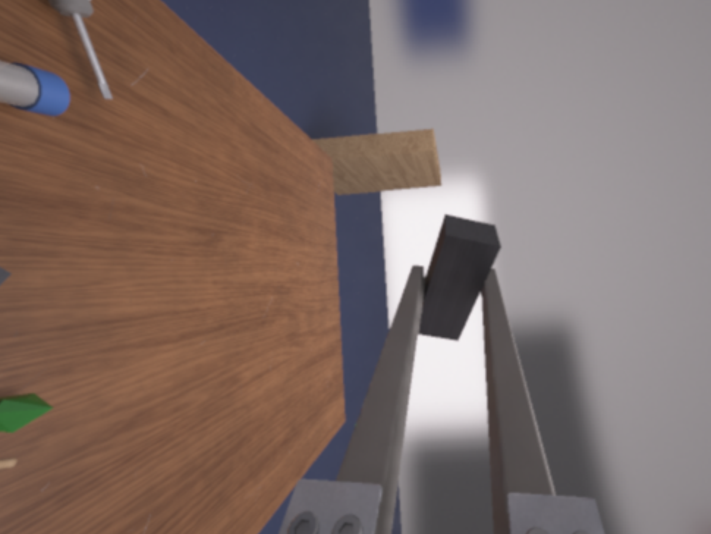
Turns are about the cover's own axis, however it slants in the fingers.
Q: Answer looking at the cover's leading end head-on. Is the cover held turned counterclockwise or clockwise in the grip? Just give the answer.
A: Counterclockwise
